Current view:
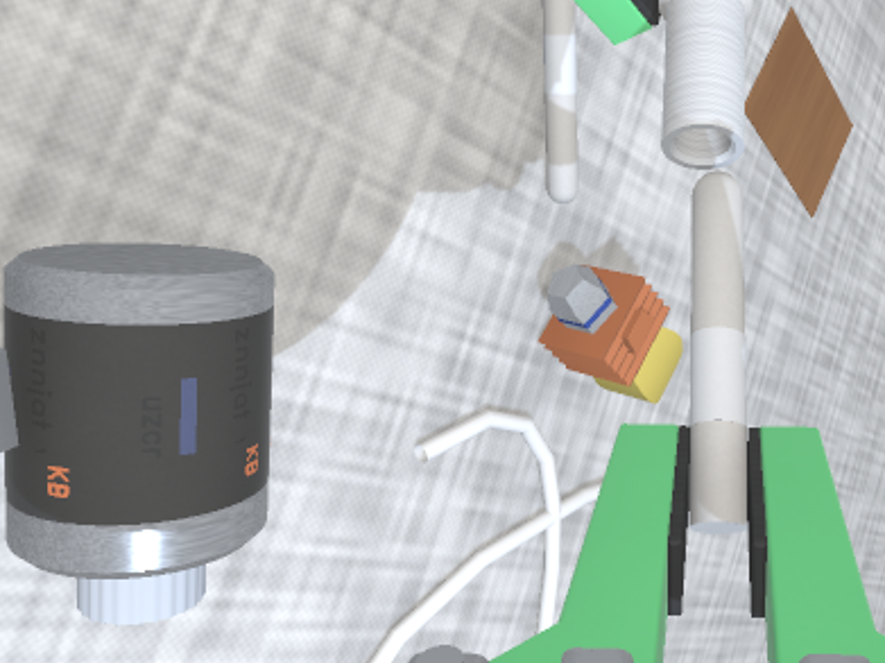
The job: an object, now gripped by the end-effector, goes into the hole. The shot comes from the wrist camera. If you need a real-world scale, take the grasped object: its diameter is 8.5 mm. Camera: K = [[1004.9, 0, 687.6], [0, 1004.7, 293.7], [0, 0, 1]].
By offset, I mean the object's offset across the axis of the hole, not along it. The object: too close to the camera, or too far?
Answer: Too far
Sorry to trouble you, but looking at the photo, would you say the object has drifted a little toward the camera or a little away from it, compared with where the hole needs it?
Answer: away
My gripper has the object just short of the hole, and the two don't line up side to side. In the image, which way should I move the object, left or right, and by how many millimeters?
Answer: Left, 2.5 mm
